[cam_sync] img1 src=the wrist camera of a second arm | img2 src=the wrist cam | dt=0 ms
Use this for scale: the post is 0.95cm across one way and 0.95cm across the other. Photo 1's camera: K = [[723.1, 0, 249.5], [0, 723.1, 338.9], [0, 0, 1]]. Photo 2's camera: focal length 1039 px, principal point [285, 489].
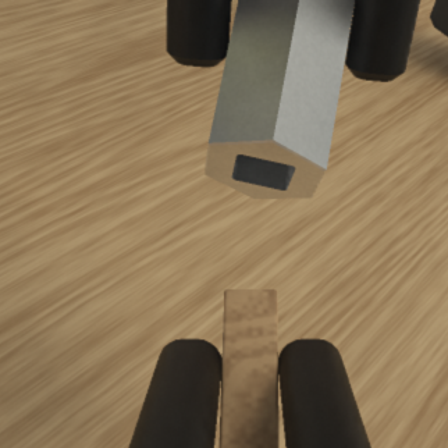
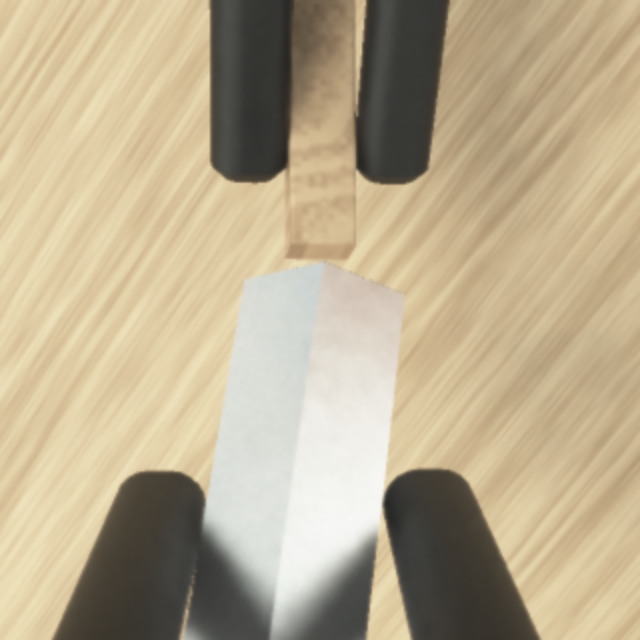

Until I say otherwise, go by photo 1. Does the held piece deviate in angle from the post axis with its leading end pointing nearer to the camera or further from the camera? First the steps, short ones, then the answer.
Leading end at [262, 173]
30 mm back along its center line: [291, 20]
If it were straight, that would be at [262, 57]
The difference has a component of 43.0 px nearer to the camera
At about 4.75 px/mm, that's 43.0 / 4.75 = 9.1 mm
Its back end leans asin(9.1 / 30) = 18° that way, so its leading end points further from the camera
Answer: further

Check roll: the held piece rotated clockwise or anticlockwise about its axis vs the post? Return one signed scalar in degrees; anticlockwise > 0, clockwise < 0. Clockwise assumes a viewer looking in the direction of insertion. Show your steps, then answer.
Across its leading end, its midline runs from [205, 160] to [318, 185]
Matched to the post, that would run from [205, 164] to [320, 181]
So it's rolled about 9° anticlockwise
Answer: 9

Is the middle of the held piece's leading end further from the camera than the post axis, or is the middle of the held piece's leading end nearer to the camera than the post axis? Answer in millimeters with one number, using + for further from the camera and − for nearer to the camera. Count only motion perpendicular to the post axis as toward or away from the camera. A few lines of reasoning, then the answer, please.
Photo 1: leading end at [262, 173], post at [250, 304]
Photo 2: leading end at [325, 308], post at [320, 251]
Let g be the gap along the axis, d the offset away from photo 1's camera, and s the offset to the right in photo 1
s ≈ 2.0 mm
In photo 1 it looks 22.1 mm out along the axis: 0.83 g - 0.56 d = 22.1
In photo 2 it looks 6.9 mm out along the axis: 0.97 g + 0.24 d - 0.03 s = 6.9
Solving: g = 12.4 mm, d = -21.1 mm
Answer: -21.1

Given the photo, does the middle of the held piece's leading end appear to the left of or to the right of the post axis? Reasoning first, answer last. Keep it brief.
Leading end at [262, 173], post at [250, 304]
Gap along the axis ≈ 12.3 mm
Pushed straight on, it lands at [262, 230]
Its miss has a component of 11.4 px to the right
Scale that way ≈ 5.81 px/mm
Offset = 11.4 / 5.81 = 2.0 mm
Answer: right

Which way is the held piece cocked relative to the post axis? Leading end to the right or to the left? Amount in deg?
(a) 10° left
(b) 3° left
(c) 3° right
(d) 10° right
a

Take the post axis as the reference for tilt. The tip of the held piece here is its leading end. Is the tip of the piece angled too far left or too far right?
Too far left
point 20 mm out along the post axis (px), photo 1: [251, 220]
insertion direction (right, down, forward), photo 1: [-0.01, 0.85, -0.52]
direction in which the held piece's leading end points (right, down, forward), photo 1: [-0.18, 0.96, -0.23]
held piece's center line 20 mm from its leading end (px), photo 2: [304, 455]
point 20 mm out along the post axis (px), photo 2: [320, 388]
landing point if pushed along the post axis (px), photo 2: [324, 210]
